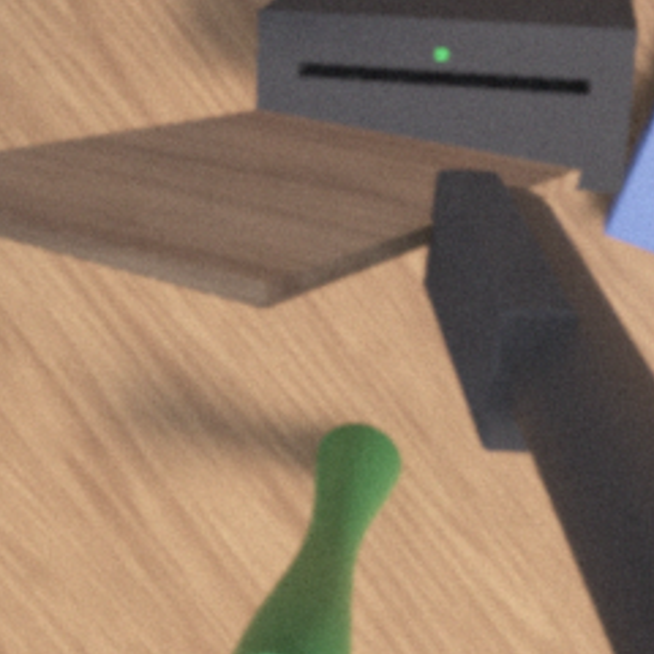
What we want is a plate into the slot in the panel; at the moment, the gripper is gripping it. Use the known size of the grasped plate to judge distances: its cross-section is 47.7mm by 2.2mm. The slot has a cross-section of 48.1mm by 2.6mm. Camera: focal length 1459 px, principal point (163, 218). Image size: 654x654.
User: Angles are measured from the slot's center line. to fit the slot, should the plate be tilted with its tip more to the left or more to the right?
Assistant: left

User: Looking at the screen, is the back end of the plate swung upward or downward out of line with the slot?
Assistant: upward

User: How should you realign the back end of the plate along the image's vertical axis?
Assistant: Tilt it down

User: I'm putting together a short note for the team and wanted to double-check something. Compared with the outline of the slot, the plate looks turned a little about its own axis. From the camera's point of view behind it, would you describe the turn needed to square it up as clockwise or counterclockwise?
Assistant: Counterclockwise

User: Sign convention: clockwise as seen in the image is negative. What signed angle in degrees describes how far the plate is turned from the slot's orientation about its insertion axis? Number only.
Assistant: -3
